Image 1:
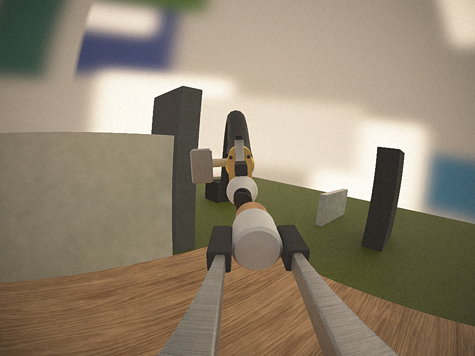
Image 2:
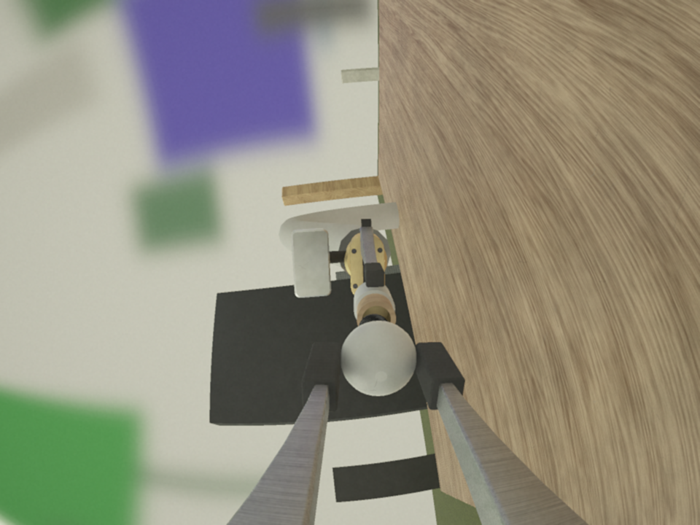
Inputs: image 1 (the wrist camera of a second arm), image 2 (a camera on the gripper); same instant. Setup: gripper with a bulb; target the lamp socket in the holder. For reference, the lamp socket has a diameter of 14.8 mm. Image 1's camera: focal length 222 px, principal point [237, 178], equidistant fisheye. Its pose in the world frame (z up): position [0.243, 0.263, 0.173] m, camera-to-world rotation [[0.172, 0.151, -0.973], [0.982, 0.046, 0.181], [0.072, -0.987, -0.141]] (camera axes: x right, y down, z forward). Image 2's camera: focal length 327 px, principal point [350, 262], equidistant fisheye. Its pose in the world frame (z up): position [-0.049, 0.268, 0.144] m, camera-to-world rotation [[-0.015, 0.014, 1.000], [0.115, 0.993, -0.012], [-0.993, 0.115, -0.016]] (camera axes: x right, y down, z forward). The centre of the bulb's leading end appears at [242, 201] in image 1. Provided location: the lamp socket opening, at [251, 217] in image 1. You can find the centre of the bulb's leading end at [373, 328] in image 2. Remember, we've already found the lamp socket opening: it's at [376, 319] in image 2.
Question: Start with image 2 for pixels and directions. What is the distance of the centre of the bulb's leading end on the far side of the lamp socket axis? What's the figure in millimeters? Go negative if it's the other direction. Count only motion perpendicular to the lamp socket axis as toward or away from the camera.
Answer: -5

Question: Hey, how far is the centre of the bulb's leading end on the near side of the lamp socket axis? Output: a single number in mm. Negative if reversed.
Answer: +5

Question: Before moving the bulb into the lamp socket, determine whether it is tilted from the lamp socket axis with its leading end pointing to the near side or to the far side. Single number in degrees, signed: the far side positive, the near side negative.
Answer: 0

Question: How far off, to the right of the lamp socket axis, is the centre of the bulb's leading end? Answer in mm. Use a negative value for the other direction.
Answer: -2
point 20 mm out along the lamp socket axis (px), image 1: [250, 207]
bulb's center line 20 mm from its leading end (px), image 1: [242, 194]
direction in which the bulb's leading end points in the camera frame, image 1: [0.00, 0.19, -0.98]
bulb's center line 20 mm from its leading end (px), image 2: [376, 346]
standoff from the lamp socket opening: 25 mm
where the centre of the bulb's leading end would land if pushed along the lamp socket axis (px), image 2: [371, 310]
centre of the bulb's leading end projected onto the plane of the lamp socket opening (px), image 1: [243, 213]
